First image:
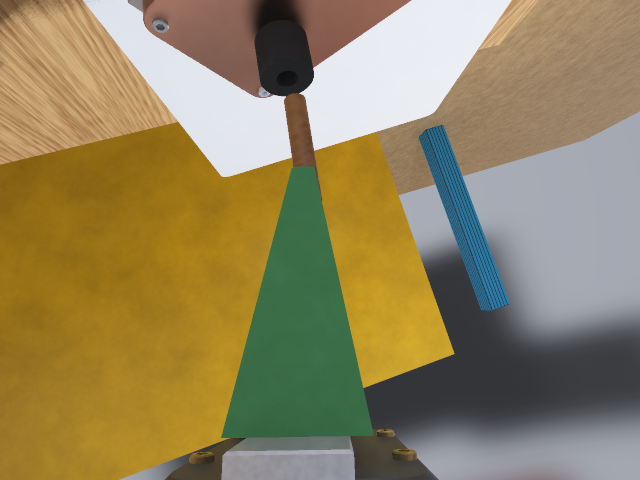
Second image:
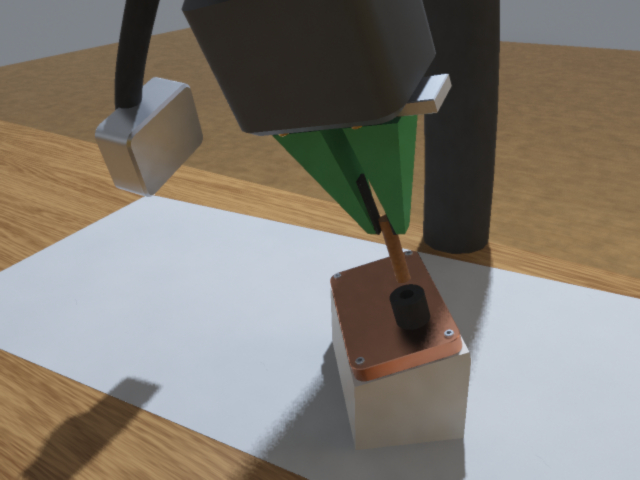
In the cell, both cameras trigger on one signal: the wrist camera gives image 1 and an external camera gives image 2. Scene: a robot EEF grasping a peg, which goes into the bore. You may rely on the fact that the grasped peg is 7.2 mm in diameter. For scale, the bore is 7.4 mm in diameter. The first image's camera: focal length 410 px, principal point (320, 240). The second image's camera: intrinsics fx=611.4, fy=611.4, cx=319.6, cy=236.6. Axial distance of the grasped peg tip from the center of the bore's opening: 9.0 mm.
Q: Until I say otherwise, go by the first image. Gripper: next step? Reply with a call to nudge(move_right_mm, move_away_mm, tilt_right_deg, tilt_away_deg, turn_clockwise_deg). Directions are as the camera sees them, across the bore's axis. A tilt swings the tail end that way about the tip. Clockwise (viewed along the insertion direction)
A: nudge(-1.2, 0.0, 1, 0, 0)
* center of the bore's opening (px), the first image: (287, 78)
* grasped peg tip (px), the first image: (294, 100)
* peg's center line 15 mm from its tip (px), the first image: (300, 139)
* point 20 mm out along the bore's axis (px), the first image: (296, 129)
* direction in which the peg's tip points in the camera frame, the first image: [-0.15, -0.93, 0.32]
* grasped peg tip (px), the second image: (403, 278)
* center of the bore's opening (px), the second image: (406, 294)
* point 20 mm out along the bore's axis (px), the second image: (397, 262)
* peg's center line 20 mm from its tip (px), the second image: (394, 246)
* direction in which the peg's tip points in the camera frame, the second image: [0.30, 0.83, 0.47]
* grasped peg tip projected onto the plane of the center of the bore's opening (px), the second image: (407, 292)
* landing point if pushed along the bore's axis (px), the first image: (290, 78)

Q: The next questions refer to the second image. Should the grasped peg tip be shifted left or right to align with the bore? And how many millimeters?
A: left, 1 mm
